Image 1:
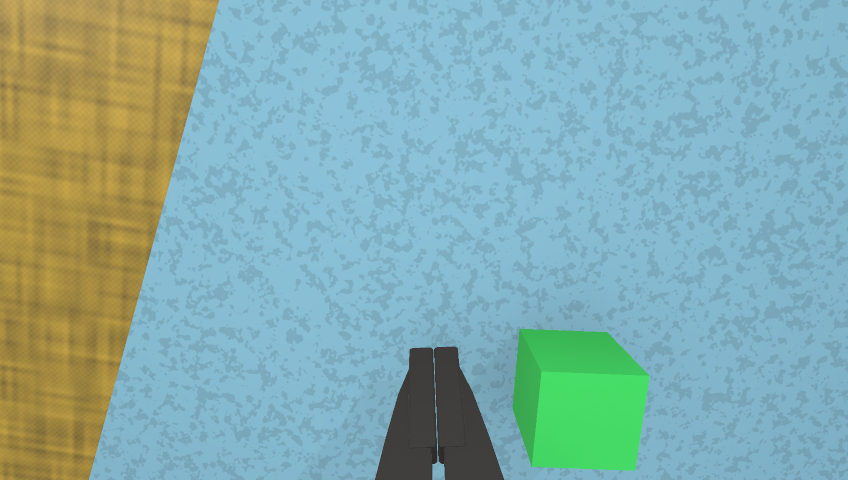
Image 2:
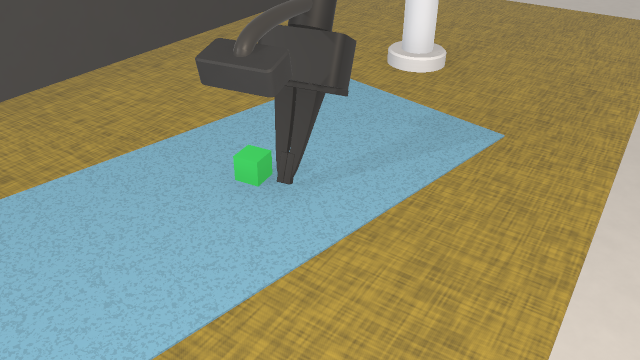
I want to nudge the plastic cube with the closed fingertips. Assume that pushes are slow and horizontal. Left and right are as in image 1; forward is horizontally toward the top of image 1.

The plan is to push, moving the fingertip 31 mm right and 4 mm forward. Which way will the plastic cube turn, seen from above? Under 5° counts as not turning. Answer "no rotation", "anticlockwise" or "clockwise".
clockwise
